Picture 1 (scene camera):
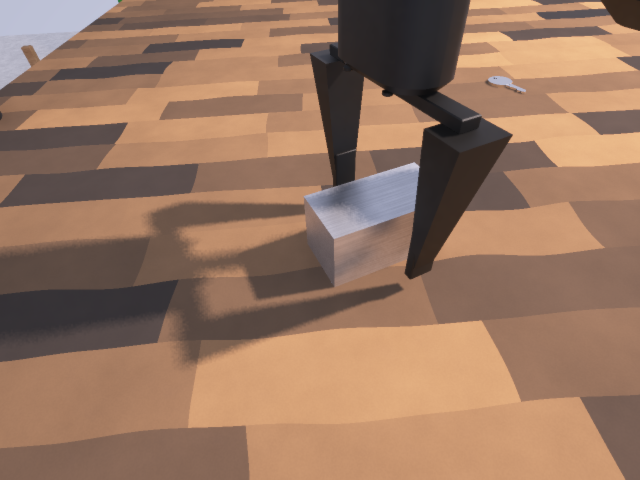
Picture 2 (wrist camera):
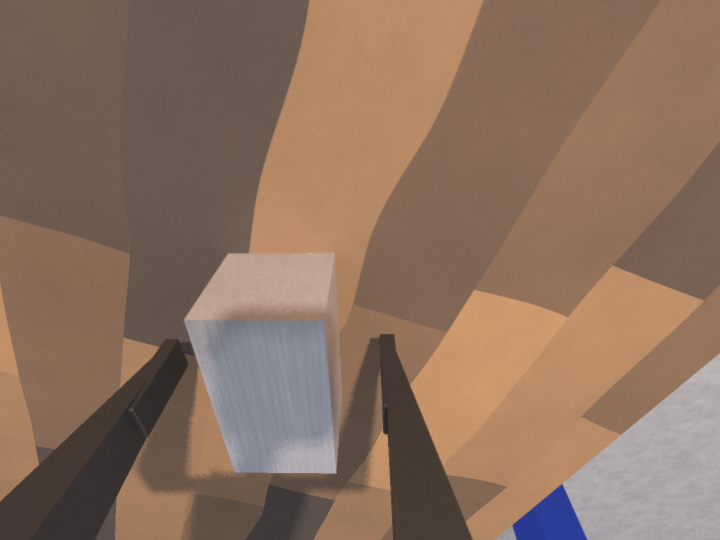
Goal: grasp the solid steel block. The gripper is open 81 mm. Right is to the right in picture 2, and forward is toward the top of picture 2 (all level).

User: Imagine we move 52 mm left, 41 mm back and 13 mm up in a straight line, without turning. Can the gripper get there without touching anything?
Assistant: No
